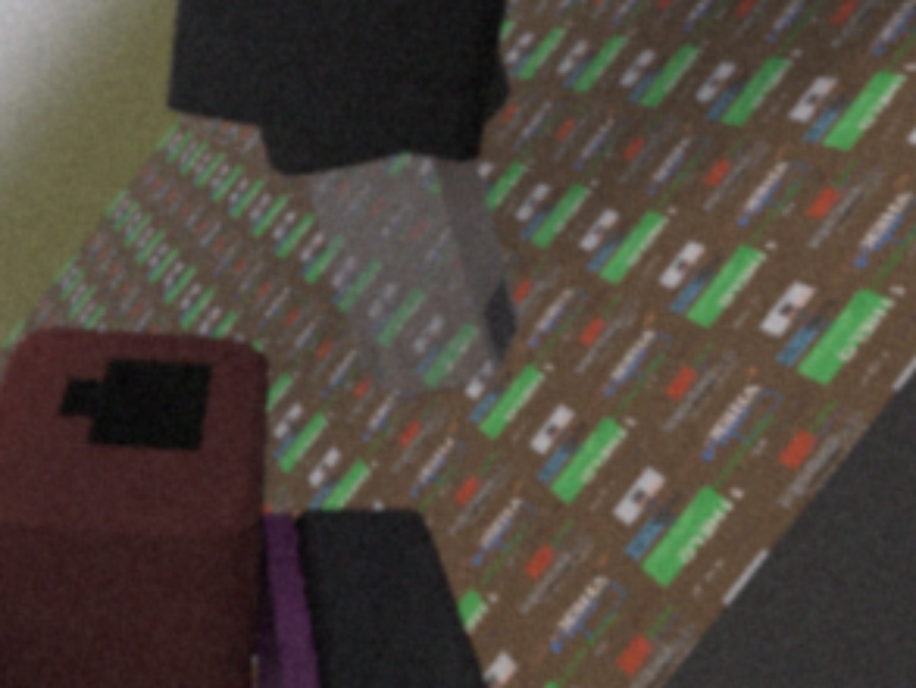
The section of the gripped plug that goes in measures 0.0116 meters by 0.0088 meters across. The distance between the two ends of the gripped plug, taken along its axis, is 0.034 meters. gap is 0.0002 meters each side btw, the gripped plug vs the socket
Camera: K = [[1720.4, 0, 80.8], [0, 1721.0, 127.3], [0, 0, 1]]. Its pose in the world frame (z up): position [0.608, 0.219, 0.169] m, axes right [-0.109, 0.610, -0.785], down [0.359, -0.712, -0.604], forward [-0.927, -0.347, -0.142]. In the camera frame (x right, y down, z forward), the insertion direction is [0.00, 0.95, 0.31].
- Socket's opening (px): [152, 402]
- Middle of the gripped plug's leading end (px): [458, 362]
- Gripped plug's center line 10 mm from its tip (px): [415, 212]
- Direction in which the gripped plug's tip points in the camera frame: [0.29, 0.95, 0.08]
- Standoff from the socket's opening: 2 mm
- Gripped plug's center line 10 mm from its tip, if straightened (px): [470, 215]
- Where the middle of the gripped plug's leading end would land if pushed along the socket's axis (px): [456, 394]
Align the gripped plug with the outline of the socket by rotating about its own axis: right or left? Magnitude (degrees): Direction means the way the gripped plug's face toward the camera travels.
Right, 13 degrees
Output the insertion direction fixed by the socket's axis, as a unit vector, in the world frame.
[0.05, -0.79, -0.62]
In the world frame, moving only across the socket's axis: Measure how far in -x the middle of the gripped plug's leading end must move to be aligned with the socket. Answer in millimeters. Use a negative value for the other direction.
-3
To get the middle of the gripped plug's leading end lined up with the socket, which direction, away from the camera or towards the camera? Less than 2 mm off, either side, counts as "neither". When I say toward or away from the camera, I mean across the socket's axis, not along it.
Towards
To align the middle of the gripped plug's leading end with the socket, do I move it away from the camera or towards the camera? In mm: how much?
Towards, 4 mm
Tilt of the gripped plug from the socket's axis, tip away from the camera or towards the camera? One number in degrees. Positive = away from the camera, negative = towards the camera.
-11
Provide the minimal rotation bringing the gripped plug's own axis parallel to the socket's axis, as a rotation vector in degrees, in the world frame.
[-18, 6, -9]
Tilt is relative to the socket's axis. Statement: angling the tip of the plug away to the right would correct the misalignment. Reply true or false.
false
